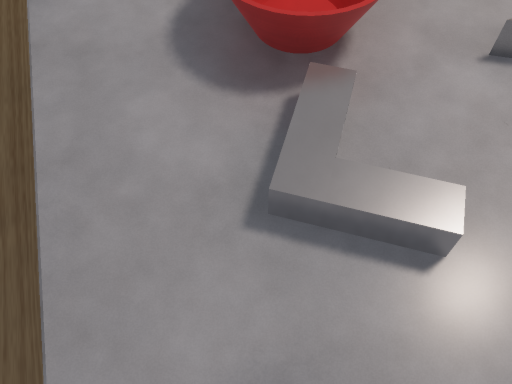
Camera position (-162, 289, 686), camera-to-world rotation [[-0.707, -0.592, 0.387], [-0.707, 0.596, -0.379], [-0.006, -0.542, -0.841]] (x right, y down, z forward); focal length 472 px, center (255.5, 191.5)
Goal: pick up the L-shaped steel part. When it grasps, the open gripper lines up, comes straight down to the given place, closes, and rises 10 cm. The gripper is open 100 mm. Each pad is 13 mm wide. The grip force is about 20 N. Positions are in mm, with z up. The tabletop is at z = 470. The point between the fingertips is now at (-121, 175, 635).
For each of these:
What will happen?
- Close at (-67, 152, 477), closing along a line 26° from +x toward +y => It's held firmly, and lifts cleanly.
